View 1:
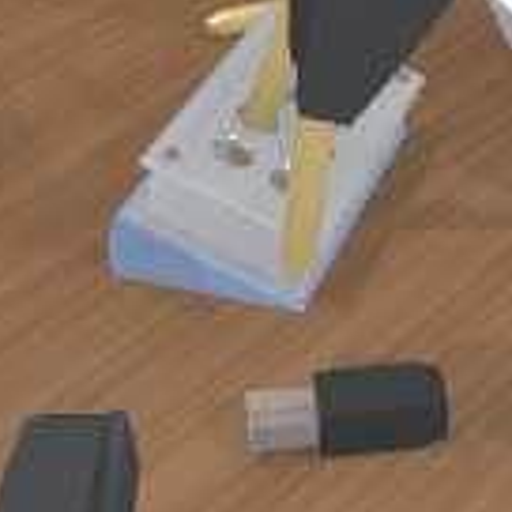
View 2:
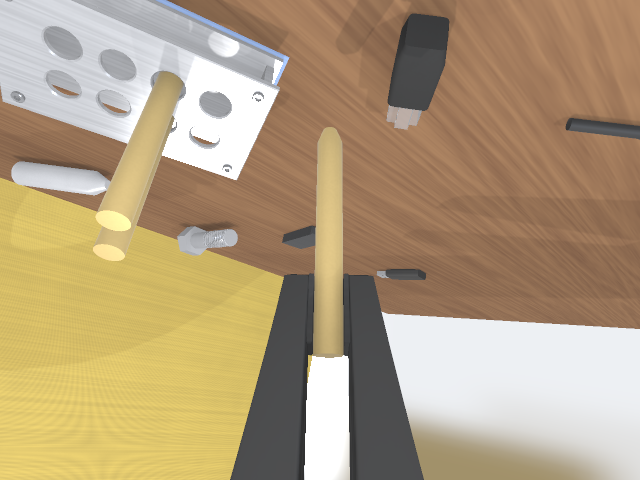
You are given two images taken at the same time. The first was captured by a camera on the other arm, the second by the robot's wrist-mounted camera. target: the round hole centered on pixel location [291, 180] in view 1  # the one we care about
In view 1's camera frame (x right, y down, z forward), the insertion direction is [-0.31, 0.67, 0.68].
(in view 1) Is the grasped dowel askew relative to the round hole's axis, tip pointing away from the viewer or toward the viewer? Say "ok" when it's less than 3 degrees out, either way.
away
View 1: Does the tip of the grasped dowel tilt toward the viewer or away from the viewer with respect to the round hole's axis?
away
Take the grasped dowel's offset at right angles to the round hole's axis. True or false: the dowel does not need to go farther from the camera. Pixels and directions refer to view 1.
False
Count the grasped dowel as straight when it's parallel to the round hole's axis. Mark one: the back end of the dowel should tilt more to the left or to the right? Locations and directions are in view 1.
right
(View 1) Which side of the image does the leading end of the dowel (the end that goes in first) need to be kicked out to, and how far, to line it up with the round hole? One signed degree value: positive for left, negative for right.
12°
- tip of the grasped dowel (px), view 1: x=297, y=274
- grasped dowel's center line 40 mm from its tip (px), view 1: x=313, y=137
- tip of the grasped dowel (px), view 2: x=330, y=131
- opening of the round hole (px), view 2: x=215, y=105
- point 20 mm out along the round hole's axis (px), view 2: x=204, y=143
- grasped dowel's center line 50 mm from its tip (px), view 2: x=328, y=268
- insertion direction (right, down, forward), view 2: [0.02, -0.80, 0.60]
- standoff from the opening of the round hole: 7.9 mm
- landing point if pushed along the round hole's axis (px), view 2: x=330, y=116
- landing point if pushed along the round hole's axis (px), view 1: x=286, y=298
